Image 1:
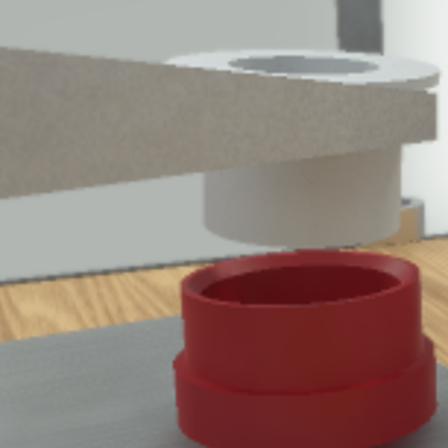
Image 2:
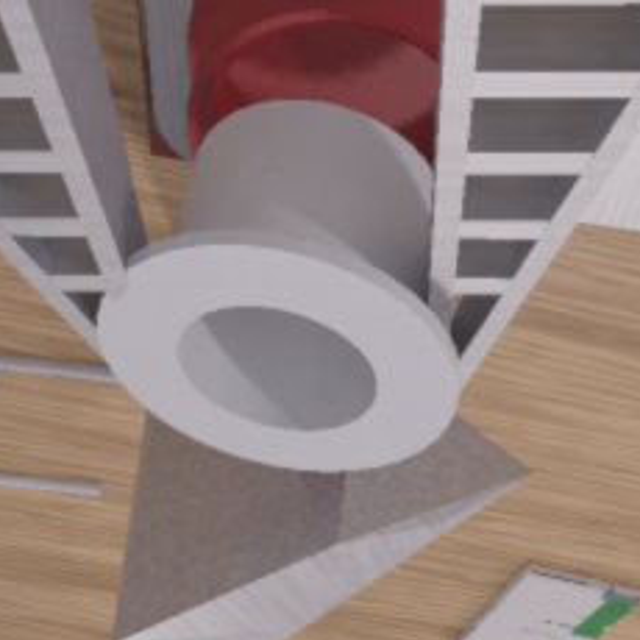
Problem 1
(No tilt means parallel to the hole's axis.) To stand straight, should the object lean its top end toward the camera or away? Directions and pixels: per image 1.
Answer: away
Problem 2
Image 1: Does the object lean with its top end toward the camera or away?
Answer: toward
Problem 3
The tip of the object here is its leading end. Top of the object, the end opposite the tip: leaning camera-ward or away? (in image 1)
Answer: Camera-ward
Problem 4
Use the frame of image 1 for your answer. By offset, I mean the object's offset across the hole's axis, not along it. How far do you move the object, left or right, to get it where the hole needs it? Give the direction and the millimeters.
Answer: 0.7 mm left
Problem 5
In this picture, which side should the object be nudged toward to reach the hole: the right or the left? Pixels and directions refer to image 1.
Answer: It should be nudged toward the left.
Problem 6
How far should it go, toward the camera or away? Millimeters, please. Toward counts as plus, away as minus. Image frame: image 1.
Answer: -1.5 mm
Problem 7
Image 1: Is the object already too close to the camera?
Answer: Yes
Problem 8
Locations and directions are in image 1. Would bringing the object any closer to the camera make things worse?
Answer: Yes
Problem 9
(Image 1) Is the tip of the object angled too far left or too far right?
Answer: Too far left
